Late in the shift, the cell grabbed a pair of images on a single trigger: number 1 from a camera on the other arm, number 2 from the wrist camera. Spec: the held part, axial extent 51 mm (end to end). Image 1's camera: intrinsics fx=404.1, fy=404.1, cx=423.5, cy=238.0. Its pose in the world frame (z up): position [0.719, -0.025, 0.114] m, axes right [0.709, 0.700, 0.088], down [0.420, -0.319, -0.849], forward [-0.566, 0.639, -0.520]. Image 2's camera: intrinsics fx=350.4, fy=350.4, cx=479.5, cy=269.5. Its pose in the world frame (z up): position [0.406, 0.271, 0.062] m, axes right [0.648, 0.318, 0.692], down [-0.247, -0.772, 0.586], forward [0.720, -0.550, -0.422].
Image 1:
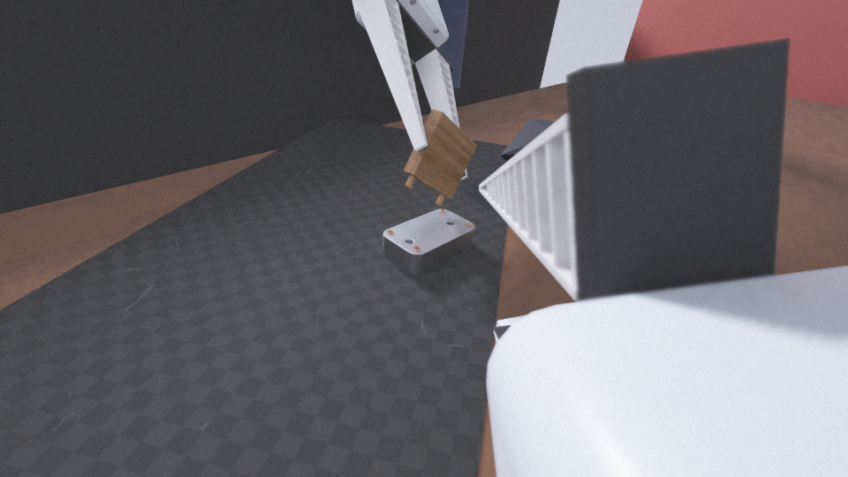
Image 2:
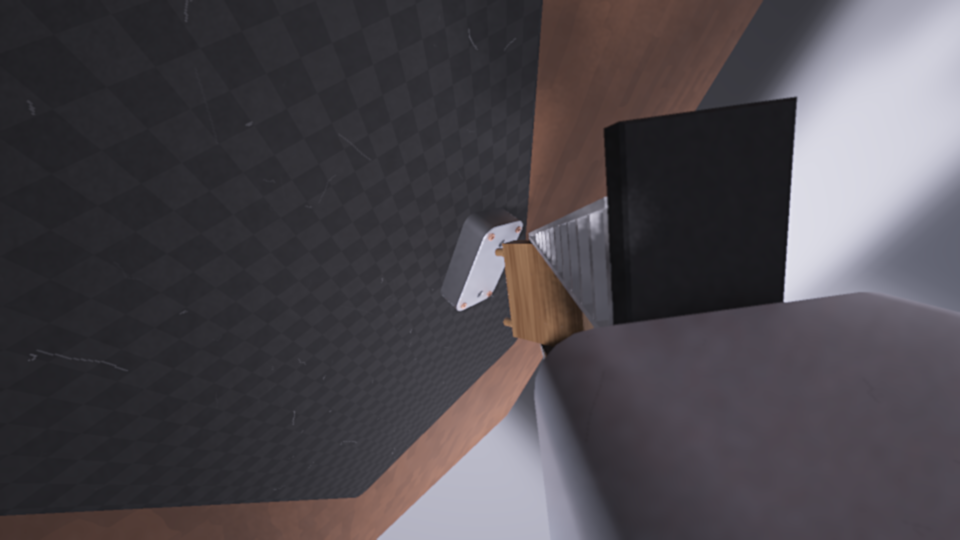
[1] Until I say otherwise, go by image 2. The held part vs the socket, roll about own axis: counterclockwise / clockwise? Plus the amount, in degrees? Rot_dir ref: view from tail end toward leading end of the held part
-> 2° counterclockwise
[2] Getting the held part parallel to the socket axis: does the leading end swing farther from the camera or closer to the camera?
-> Closer
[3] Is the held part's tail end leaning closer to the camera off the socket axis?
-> Yes
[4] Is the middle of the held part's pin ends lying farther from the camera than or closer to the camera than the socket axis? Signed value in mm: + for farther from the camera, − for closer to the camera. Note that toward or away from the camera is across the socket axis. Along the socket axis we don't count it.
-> -16
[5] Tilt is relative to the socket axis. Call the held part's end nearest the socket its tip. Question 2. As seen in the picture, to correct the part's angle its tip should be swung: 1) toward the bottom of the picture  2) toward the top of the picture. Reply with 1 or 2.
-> 2
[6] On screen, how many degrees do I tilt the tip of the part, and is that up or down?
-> 25°, up
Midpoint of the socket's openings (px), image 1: (430, 231)
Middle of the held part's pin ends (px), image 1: (424, 196)
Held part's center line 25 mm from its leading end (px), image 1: (439, 163)
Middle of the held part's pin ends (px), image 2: (501, 287)
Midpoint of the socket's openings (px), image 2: (490, 270)
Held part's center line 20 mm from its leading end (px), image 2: (530, 291)
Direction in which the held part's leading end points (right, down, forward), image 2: [-0.71, -0.06, 0.70]
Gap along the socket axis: 18 mm
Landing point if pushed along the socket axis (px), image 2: (478, 268)
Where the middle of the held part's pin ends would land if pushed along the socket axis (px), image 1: (421, 220)
